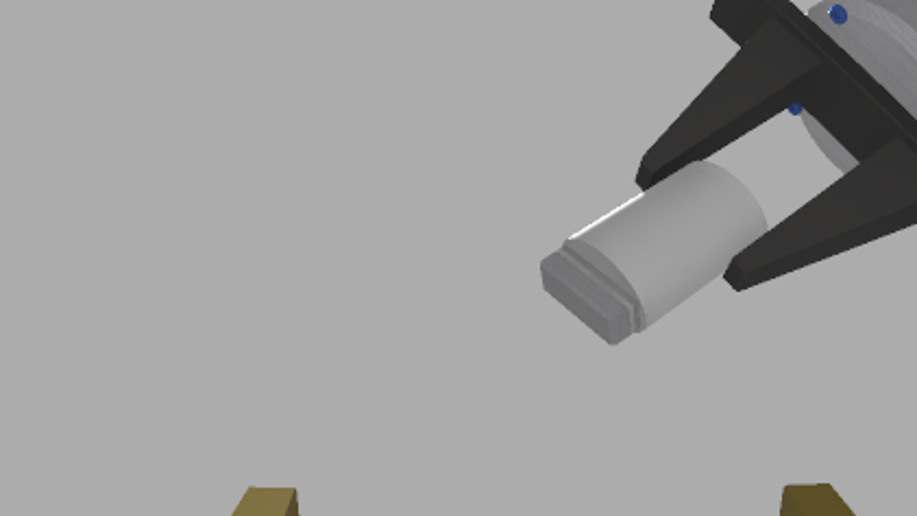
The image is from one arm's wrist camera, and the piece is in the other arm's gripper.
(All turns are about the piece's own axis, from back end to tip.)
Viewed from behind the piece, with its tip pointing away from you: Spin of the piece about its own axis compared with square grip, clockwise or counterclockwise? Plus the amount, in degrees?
Clockwise, 20°

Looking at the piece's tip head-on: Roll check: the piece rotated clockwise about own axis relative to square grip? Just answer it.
No
